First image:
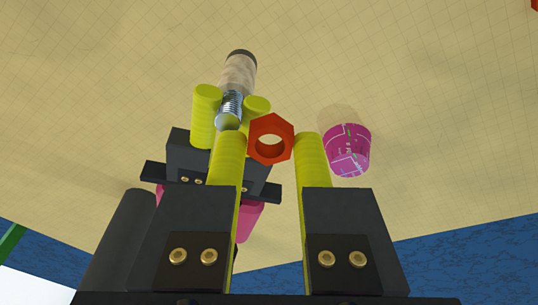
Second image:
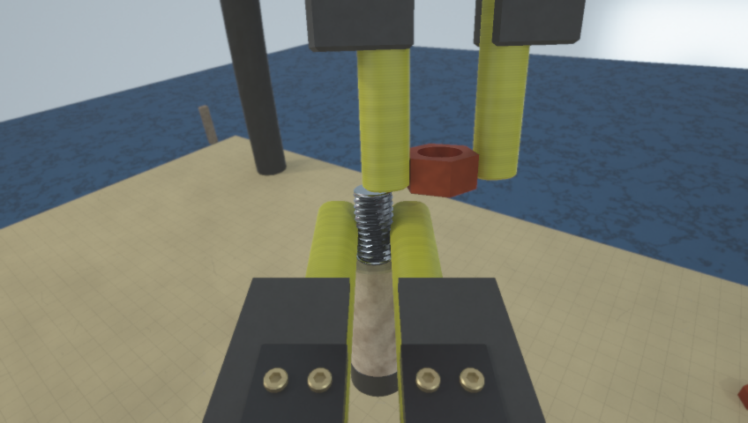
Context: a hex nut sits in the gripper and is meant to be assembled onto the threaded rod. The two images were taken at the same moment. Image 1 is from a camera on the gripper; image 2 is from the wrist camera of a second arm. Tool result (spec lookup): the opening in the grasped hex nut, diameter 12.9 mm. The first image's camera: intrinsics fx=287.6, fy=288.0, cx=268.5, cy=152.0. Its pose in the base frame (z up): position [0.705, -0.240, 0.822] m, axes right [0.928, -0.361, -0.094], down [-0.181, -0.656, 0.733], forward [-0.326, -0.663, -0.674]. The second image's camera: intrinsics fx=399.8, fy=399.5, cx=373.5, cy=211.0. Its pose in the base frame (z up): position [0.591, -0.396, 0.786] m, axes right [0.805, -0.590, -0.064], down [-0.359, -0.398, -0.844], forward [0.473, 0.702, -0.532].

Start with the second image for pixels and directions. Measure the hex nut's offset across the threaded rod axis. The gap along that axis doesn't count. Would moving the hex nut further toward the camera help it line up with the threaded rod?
Yes
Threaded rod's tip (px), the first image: x=227, y=123
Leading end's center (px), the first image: x=270, y=133
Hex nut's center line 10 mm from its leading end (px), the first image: x=270, y=146
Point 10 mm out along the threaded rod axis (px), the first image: x=224, y=136
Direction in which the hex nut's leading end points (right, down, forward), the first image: [0.01, -0.62, 0.79]
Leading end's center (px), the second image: x=438, y=185
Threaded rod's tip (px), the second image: x=372, y=188
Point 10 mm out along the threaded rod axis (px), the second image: x=371, y=155
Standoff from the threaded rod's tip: 0.2 mm
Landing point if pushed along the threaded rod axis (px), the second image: x=438, y=186
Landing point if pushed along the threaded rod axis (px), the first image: x=270, y=132

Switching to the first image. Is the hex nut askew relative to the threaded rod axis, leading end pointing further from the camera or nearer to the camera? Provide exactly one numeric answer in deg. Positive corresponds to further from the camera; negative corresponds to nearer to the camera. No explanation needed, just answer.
0

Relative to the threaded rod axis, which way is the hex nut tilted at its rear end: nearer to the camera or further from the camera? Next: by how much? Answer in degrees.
0°
